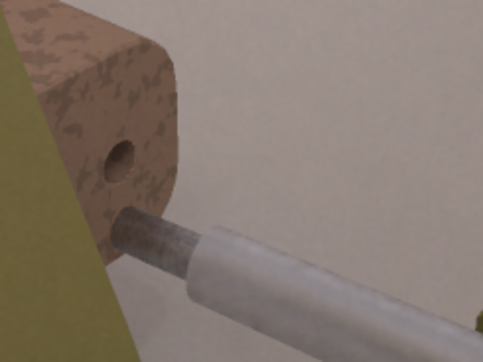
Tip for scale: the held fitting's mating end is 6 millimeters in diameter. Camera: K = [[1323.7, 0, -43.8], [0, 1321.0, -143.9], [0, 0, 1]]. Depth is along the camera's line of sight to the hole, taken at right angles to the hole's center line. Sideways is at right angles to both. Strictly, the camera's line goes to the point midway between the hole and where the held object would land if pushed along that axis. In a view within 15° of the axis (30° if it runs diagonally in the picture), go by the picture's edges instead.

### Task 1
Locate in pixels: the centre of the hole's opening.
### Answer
(120, 162)

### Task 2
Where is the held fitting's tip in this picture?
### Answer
(123, 227)

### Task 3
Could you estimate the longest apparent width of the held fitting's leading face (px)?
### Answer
47 px

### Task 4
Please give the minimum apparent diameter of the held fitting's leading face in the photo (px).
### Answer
22 px

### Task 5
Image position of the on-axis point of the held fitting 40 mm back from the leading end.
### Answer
(415, 354)

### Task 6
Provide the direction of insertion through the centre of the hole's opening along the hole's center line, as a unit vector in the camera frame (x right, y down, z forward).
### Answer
[-0.65, -0.22, 0.73]

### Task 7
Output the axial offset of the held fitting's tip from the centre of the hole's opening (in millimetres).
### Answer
5 mm

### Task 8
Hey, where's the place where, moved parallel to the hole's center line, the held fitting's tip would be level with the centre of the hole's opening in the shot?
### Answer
(97, 212)

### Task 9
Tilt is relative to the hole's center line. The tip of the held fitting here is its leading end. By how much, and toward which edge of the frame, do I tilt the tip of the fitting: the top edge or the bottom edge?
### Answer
5° toward the top edge

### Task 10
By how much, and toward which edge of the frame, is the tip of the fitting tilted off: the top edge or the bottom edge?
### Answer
5° toward the bottom edge

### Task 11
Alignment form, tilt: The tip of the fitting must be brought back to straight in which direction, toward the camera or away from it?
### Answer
The tip must be brought back 5° away from the camera.

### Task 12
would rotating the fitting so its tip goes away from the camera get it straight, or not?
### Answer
yes
